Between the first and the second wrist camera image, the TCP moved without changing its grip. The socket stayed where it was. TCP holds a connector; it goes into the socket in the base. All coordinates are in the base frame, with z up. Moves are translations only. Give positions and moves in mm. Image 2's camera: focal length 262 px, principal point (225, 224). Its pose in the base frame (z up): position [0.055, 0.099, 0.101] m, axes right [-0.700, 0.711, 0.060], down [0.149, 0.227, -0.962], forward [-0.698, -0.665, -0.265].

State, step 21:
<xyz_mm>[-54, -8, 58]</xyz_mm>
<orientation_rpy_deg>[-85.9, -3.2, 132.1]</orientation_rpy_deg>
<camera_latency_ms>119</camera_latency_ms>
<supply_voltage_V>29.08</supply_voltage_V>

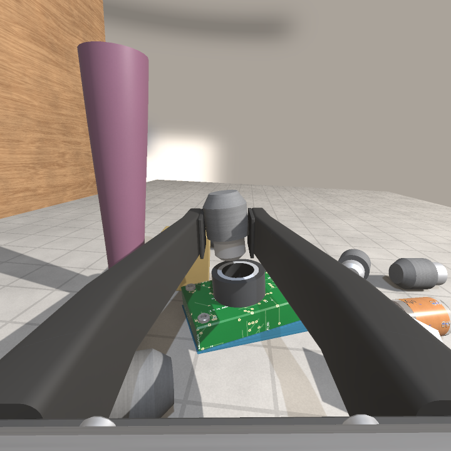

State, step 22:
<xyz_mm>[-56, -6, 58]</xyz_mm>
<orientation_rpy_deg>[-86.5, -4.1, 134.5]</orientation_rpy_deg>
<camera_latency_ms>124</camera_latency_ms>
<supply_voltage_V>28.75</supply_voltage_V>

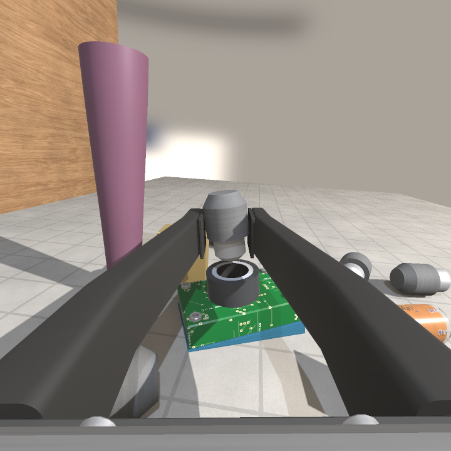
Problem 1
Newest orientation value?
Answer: [-86.5, -4.1, 134.5]

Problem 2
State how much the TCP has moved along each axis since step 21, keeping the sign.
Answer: [-2, 2, 0]

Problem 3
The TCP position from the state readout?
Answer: [-56, -6, 58]

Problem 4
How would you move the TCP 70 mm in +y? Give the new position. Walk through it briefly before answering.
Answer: Now at [-56, -6, 58]
Move by [0, 70, 0]
x: -56 + 0 = -56
y: -6 + 70 = 64
z: 58 + 0 = 58
So: [-56, 64, 58]
